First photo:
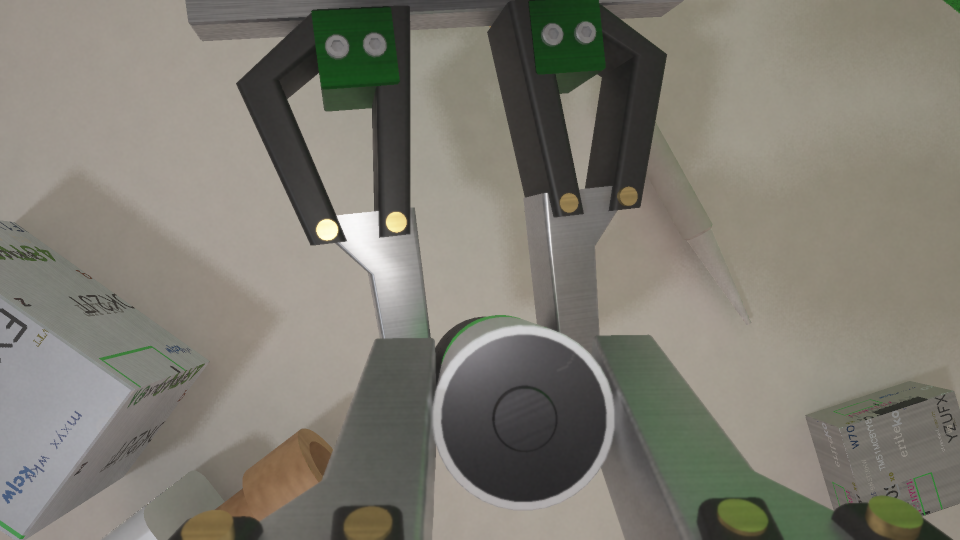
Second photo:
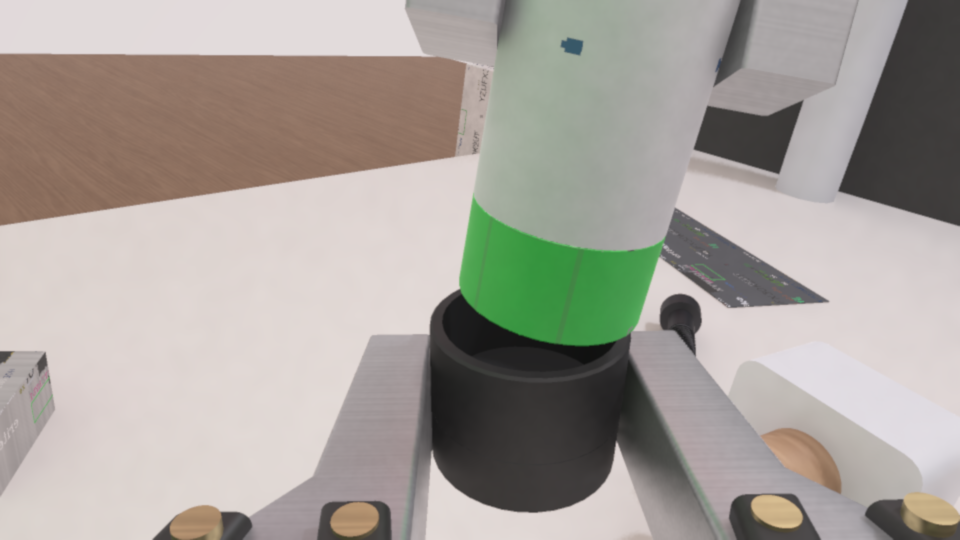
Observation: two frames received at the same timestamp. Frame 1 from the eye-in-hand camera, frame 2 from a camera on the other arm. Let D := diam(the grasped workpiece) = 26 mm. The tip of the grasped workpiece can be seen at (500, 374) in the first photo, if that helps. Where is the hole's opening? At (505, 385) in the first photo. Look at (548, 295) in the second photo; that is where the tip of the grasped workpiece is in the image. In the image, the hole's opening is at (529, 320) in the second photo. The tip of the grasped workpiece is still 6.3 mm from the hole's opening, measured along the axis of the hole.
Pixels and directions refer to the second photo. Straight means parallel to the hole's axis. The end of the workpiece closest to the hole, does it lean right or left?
It leans left.
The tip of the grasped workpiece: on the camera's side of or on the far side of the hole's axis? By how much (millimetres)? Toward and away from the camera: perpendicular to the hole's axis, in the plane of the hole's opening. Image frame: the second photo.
camera's side, 3.3 mm
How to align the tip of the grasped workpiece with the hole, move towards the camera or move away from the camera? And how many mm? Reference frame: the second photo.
away, 3.3 mm
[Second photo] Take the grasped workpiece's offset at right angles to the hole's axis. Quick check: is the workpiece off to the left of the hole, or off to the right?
It's off to the right.
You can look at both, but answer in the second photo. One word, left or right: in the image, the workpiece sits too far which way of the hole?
right
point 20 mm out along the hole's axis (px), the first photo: (526, 399)
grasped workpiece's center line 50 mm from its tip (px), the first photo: (524, 417)
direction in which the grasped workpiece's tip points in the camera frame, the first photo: [-0.03, 0.05, 1.00]
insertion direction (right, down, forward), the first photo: [-0.17, 0.05, 0.98]
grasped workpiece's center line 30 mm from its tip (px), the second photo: (598, 84)
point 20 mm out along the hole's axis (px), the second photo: (537, 196)
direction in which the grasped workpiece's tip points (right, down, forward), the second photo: [-0.16, 0.88, 0.44]
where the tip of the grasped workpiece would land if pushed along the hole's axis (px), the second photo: (545, 333)
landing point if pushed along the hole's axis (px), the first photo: (494, 371)
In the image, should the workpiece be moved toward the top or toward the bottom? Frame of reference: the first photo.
Bottom
